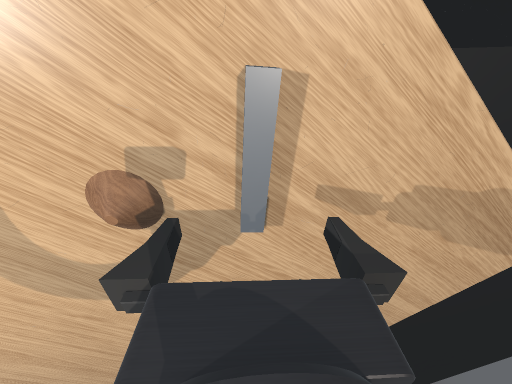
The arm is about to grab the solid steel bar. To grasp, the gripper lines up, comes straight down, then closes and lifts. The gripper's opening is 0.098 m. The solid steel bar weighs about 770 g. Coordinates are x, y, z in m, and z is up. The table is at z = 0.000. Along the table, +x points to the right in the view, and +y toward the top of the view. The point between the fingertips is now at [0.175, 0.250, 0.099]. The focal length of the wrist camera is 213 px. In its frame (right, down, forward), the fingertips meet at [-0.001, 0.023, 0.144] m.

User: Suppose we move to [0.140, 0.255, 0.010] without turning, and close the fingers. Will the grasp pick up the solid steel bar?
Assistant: No

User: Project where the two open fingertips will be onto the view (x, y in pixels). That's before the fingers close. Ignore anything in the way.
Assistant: [165, 163] and [264, 164]
